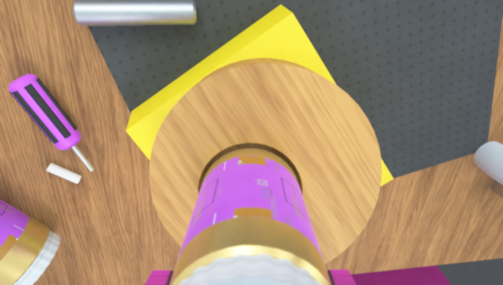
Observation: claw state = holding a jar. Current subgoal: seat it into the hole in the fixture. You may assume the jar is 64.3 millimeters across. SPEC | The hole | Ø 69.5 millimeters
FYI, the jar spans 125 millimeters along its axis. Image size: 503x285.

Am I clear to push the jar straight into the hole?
Yes. It's lined up and straight, so slide it straight in.

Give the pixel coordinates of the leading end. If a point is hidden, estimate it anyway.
x=250, y=193

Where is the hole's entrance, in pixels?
x=250, y=192

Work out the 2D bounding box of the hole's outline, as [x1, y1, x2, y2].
[197, 142, 302, 238]

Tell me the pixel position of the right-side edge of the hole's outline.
x=302, y=192

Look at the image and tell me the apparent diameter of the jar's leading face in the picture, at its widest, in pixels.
91 px

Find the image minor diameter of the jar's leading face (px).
83 px

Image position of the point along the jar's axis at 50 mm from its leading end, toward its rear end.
x=250, y=234

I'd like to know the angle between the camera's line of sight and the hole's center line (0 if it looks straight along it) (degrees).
24.8°

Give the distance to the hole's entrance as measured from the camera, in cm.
23.8 cm

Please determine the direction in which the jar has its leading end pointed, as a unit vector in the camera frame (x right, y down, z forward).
[0.00, -0.29, 0.96]

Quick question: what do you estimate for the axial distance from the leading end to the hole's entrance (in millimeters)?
1.4 mm

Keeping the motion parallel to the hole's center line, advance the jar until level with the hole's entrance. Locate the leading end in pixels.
x=250, y=192
